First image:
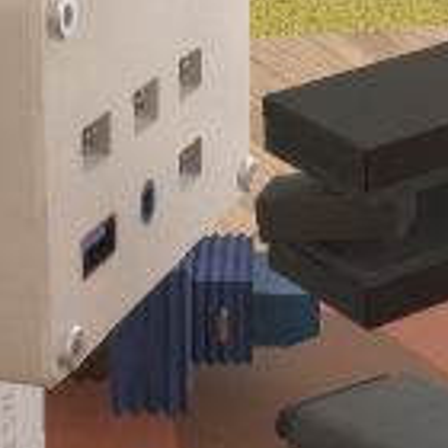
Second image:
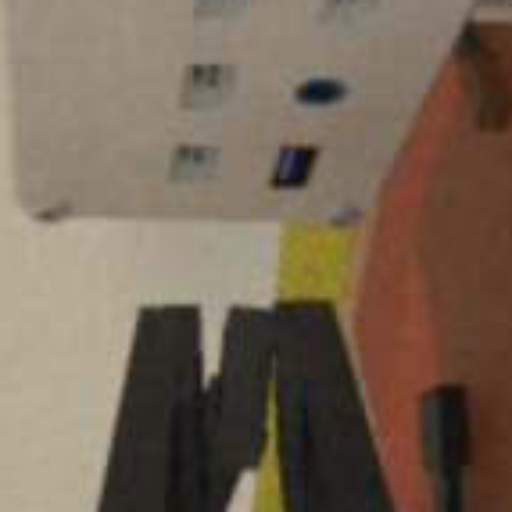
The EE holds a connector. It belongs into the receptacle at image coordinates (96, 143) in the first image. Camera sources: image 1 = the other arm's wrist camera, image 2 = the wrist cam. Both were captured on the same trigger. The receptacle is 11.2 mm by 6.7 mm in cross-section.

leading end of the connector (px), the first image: x=266, y=208
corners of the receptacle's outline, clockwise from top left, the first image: x=81, y=130, x=110, y=109, x=111, y=156, x=82, y=178
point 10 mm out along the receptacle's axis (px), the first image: x=165, y=149
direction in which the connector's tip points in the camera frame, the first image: [-0.95, 0.02, 0.31]
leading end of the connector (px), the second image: x=248, y=321
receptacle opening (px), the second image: x=193, y=165
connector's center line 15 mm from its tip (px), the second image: x=239, y=426
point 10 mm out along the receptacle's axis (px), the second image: x=194, y=227
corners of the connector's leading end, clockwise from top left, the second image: x=228, y=303, x=277, y=308, x=267, y=338, x=221, y=333
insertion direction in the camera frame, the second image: [-0.04, -0.91, 0.41]
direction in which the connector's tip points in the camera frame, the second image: [0.08, -0.90, 0.44]
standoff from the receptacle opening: 24.2 mm
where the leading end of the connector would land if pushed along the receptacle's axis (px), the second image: x=241, y=165
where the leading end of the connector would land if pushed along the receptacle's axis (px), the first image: x=98, y=192
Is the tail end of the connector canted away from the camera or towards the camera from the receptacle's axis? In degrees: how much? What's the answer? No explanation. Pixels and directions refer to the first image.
towards, 2 deg
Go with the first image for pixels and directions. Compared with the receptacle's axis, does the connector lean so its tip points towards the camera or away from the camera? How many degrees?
away, 2 deg
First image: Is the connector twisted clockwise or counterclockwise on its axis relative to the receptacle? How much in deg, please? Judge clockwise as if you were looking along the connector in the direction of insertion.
counterclockwise, 2 deg
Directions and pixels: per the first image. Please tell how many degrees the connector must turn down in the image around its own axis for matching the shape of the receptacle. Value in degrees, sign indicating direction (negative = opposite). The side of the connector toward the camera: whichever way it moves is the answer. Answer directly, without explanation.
-2
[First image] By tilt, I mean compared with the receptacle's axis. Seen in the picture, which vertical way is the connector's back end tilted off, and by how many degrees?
Up, 7°
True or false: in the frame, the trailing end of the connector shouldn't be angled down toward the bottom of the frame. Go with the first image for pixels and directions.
False
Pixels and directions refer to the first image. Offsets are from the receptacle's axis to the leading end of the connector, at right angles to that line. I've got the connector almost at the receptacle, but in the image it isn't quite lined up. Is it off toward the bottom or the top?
bottom
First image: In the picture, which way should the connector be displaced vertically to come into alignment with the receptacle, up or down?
Up
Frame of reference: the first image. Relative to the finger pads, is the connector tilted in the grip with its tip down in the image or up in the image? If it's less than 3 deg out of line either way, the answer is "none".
down
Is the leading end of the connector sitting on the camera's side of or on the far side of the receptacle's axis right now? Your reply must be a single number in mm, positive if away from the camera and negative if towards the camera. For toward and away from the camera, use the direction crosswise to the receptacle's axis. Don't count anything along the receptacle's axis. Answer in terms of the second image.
0.7
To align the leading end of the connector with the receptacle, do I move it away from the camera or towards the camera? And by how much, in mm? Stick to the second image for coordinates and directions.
towards, 0.7 mm
